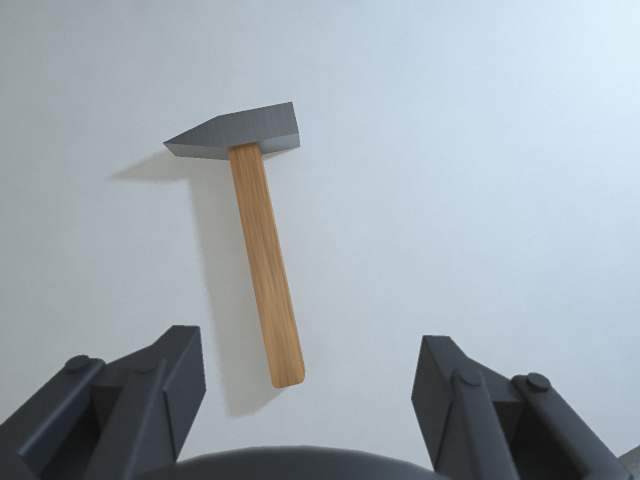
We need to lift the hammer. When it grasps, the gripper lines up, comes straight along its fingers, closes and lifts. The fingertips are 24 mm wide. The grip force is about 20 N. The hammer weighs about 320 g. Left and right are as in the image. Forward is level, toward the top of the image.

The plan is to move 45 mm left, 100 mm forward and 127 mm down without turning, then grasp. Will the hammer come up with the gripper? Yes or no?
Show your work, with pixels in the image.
Open fingertips: (203, 172) and (292, 177)
Their height above the table: 9 mm
Way in: clear.
The fingers overlap it by 16 mm from their tips.
Width at the pads: 26 mm
Once gripped, the pads press on it head-on.
Weight: about 320 g
Center of mass: (248, 147)
The pads can hold that.
Answer: Yes

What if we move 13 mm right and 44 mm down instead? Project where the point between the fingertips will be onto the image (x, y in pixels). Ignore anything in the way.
(343, 342)

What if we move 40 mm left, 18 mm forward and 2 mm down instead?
(175, 299)
